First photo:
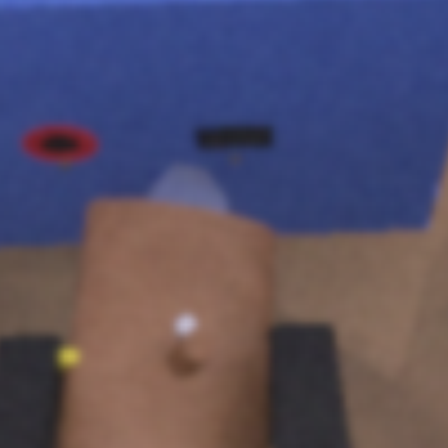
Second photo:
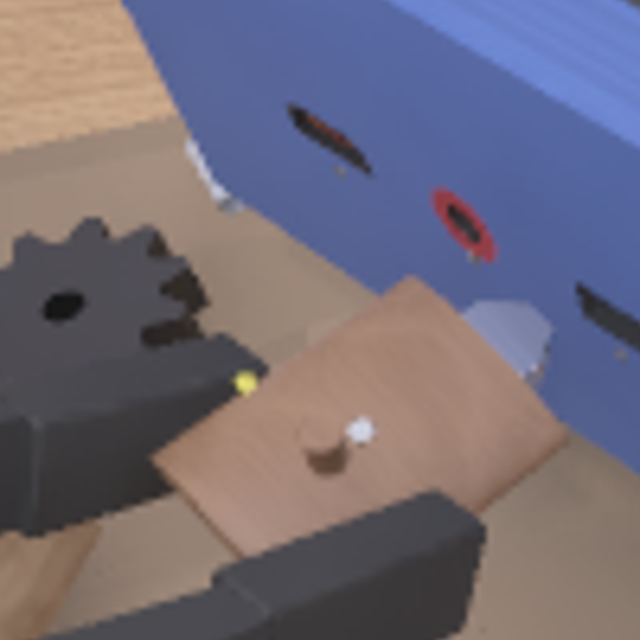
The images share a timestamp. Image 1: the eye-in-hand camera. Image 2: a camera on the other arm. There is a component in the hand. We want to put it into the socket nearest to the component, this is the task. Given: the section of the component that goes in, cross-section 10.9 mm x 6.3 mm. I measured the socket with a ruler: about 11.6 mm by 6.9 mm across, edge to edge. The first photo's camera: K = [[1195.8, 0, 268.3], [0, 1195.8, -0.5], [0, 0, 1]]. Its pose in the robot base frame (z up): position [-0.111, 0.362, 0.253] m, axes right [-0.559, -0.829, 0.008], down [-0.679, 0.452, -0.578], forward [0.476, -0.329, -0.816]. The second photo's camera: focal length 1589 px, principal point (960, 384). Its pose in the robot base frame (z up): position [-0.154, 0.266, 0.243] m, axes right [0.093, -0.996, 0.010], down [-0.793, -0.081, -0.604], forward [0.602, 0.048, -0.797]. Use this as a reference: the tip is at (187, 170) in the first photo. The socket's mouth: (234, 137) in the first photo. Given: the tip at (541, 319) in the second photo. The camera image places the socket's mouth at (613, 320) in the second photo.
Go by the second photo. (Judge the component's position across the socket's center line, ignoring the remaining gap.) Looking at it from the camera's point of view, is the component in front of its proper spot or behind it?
behind

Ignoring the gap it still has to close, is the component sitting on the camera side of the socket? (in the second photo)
No

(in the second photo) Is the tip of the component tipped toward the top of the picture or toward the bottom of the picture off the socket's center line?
Down

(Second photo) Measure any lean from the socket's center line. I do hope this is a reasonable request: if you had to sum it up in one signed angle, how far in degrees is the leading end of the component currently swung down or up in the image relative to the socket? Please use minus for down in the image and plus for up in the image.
-3°

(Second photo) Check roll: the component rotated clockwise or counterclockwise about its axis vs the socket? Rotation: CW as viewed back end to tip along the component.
Clockwise

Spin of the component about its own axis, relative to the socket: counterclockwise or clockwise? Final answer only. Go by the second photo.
Clockwise

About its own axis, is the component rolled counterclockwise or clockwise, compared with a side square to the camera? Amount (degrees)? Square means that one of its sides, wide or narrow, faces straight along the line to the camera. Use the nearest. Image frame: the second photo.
Hard to tell from this view: probably between 2° clockwise and 31° counterclockwise. A closer look or another angle would help.

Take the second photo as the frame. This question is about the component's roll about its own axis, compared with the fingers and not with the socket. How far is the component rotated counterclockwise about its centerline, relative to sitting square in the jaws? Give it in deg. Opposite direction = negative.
-19
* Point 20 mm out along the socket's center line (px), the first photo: (239, 265)
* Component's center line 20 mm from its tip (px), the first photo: (176, 303)
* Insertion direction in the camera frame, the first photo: [-0.05, -0.82, 0.58]
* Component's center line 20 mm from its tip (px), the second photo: (404, 422)
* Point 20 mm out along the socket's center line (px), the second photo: (488, 430)
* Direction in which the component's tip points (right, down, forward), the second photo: [0.66, -0.60, 0.45]
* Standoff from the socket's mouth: 5.0 mm
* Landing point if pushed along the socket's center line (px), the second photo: (571, 294)
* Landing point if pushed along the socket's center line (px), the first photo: (187, 139)
